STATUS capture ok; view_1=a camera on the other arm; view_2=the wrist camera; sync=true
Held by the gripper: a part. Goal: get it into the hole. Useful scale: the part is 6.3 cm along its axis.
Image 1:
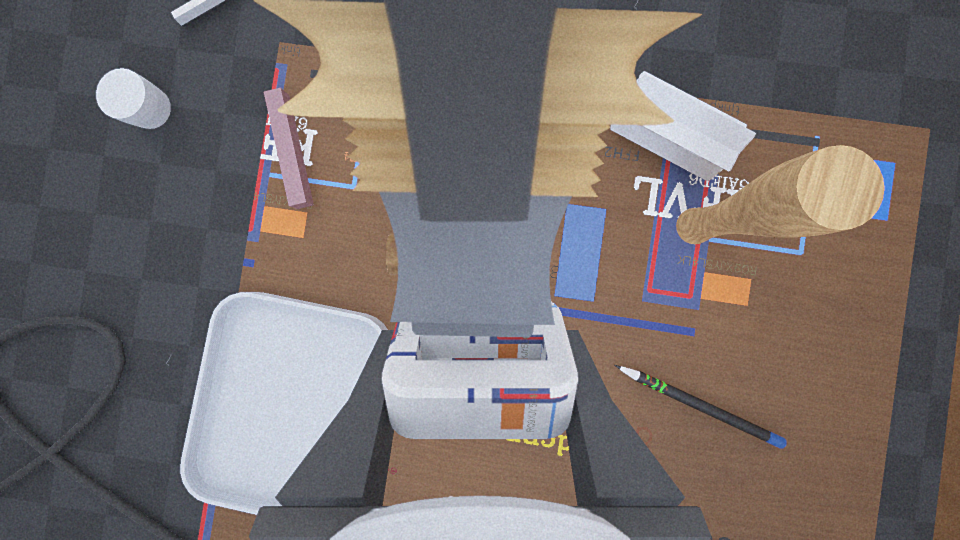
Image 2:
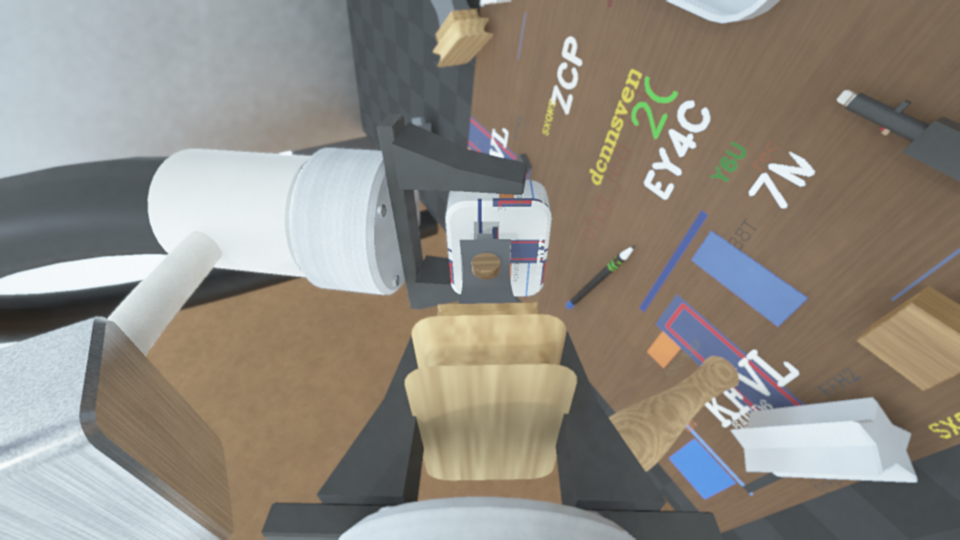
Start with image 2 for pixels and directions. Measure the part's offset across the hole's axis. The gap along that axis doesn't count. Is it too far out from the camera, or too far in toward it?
Too far in toward the camera, 2 mm.
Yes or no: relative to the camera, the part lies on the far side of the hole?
No
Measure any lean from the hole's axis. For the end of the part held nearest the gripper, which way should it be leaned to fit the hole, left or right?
left
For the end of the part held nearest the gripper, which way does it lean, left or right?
right
